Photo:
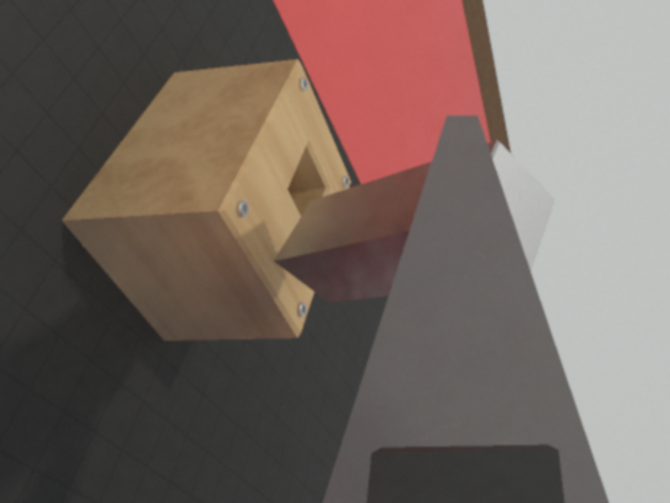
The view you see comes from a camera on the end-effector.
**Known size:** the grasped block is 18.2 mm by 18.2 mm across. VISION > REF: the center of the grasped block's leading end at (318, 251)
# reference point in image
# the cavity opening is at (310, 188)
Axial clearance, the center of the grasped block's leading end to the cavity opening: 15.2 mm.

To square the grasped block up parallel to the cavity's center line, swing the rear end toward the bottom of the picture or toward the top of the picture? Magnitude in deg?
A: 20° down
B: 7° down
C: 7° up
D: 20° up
B
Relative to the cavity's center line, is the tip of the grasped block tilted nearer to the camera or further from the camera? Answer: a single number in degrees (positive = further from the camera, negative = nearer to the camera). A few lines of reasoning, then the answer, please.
If it were straight, the grasped block would be seen about 65° from end-on
It's seen about 31° from end-on
Its rear end leans 65 - 31 = 34° nearer to the camera, so its tip points further from the camera
Final answer: 34
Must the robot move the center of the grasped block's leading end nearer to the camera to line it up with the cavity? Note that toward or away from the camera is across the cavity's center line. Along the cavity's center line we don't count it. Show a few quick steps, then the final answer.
Tip at (318, 251), cavity at (310, 188)
Gap along the axis ≈ 15.2 mm
Pushed straight in, it lands at (263, 253)
Its miss has a component of 47.3 px nearer to the camera
Scale that way ≈ 1.69 px/mm
Offset = 47.3 / 1.69 = 28.0 mm
Final answer: No
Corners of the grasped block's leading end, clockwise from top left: (310, 203), (358, 242), (327, 300), (274, 260)
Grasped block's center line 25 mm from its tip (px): (377, 238)
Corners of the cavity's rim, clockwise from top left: (308, 144), (328, 187), (312, 233), (289, 189)
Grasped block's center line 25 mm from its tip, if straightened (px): (414, 246)
